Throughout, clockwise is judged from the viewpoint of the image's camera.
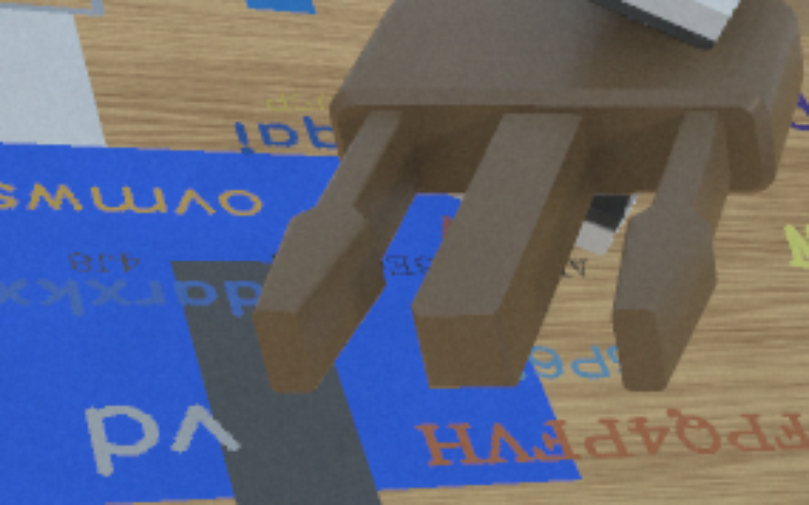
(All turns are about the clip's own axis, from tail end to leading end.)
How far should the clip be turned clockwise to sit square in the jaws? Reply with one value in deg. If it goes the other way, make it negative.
29
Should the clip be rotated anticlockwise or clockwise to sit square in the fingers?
clockwise
